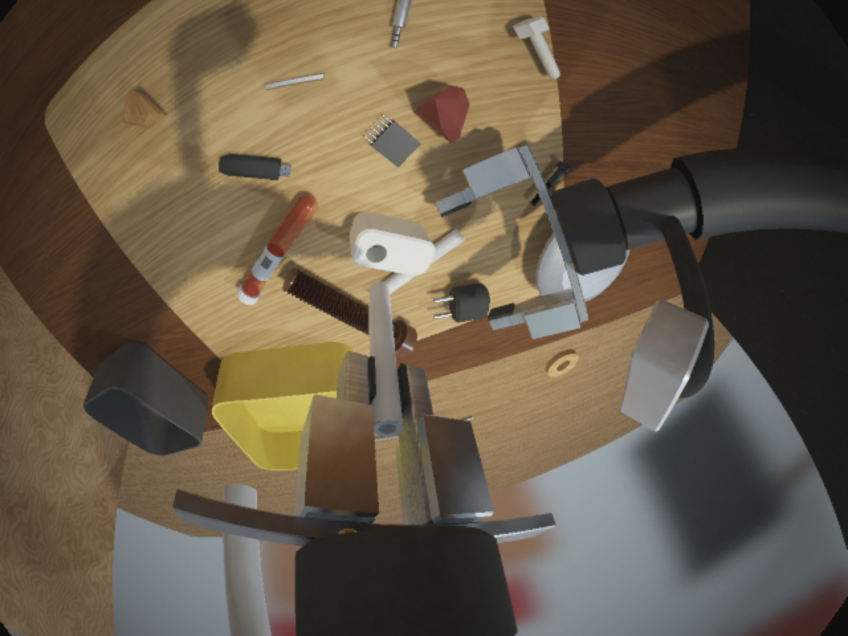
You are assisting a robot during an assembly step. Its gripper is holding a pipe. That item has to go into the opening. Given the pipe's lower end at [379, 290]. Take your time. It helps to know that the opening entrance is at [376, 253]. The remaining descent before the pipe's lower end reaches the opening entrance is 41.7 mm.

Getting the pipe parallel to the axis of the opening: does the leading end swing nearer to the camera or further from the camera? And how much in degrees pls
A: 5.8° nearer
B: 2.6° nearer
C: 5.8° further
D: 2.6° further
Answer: A

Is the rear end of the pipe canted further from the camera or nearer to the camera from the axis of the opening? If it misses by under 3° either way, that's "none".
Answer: Nearer

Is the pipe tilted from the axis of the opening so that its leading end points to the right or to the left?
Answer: Right

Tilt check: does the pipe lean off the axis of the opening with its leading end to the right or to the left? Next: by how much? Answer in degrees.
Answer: Right, 5.4°

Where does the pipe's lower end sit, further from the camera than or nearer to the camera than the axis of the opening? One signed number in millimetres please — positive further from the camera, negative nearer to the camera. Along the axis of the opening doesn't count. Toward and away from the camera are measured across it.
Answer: -3.2

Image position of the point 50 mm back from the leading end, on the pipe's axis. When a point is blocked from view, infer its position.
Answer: [382, 355]

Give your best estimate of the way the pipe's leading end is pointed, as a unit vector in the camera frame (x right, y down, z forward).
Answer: [-0.12, -0.63, 0.77]

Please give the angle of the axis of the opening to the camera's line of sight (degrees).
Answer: 32.2°

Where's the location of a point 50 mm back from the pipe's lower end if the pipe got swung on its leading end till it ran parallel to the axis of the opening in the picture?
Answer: [395, 360]

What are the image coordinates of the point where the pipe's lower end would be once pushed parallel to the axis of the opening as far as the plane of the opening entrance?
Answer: [370, 251]

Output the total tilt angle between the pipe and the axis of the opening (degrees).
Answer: 7.9°
